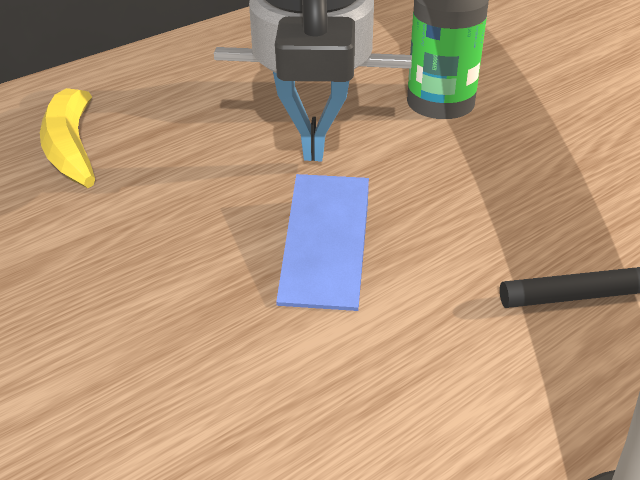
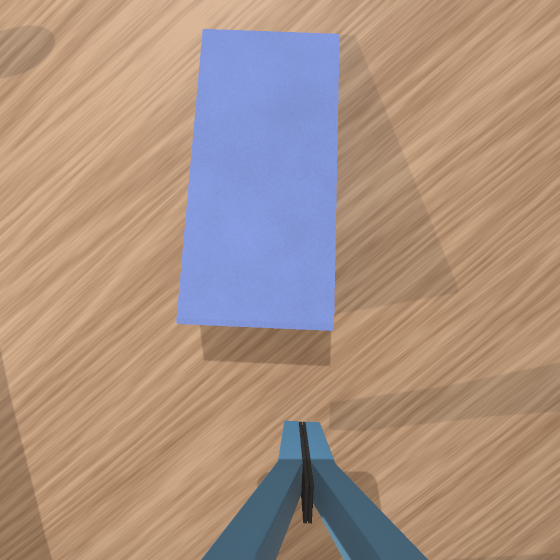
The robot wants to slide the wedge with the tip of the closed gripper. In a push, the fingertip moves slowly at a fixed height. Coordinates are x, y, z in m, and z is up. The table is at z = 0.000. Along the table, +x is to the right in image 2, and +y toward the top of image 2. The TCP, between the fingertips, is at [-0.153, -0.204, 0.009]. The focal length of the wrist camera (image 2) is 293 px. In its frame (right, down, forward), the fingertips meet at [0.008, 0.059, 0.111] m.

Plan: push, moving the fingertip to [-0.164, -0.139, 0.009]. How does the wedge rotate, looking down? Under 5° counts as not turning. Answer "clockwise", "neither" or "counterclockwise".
neither

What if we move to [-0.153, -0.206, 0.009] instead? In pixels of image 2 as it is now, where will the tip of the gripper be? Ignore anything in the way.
[301, 442]

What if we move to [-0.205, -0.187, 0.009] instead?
[161, 392]

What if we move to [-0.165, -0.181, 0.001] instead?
[268, 369]

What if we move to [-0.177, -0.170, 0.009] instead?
[235, 348]
